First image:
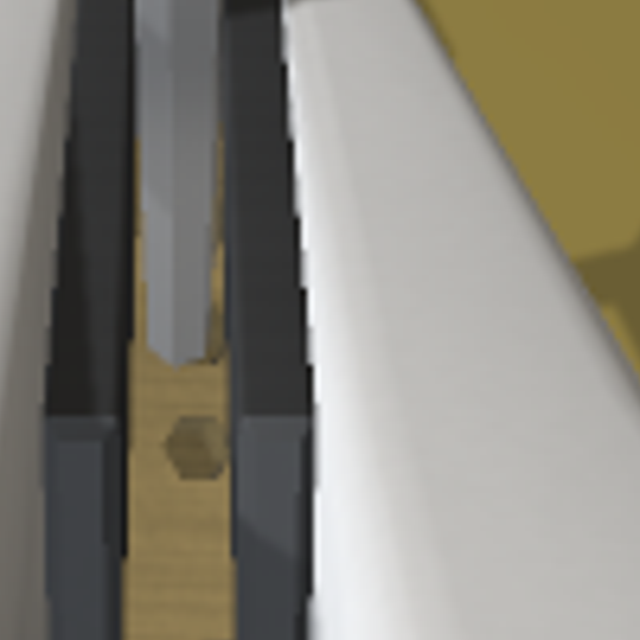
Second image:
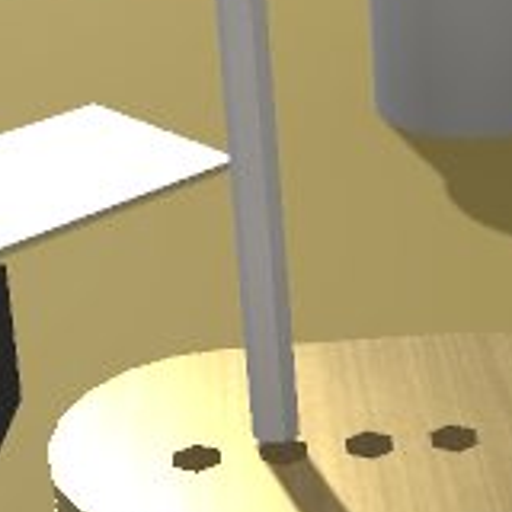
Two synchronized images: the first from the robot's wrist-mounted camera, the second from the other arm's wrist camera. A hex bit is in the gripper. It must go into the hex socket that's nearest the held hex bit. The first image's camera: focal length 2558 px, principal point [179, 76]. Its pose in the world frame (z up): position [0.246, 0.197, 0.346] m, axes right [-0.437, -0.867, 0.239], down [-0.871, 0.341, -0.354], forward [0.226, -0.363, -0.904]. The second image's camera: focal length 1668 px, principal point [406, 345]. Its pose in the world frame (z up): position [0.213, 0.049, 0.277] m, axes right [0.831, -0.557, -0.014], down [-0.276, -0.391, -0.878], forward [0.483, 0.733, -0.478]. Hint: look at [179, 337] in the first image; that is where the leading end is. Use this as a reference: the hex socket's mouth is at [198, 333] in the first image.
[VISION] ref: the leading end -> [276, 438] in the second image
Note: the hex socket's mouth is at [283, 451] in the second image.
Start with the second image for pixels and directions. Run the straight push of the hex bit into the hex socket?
No. Swing the hex bit's top 14 degrees toward the camera, pivoting on its leading end. Turn it 20 degrees clockwise, as seen from its top. Shift the hex bit 0.0012 m toward the camera. Then slide it straight in.
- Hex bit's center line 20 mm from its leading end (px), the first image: [179, 236]
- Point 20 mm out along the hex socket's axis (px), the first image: [294, 230]
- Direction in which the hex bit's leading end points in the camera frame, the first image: [0.00, 0.35, 0.94]
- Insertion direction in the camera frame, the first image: [-0.24, 0.35, 0.90]
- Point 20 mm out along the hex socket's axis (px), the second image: [270, 218]
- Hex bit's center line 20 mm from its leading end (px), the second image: [256, 187]
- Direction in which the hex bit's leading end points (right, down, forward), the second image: [0.06, 0.96, 0.26]
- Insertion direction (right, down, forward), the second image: [0.01, 0.88, 0.48]
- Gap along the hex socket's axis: 0.0005 m
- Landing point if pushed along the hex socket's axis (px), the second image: [276, 443]
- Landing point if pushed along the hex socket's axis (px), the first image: [177, 339]

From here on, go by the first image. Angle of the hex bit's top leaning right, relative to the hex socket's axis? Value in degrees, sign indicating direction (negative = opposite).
-14

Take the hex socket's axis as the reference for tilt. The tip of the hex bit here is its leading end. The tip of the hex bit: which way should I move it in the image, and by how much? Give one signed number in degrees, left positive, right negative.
14°

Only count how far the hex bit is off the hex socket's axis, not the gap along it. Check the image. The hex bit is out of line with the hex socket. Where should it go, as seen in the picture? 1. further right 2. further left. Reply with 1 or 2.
1

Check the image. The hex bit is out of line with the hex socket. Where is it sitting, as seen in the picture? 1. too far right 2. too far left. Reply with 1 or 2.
2
